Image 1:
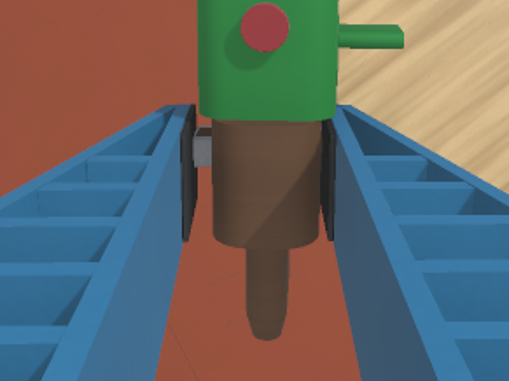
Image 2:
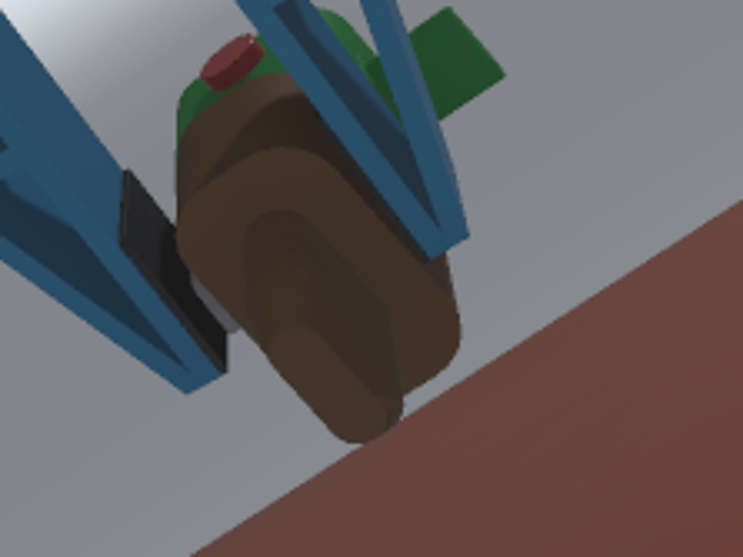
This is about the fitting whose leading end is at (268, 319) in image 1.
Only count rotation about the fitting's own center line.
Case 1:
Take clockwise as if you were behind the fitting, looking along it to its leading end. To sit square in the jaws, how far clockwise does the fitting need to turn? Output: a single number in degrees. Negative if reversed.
-4
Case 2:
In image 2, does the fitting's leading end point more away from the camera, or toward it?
toward
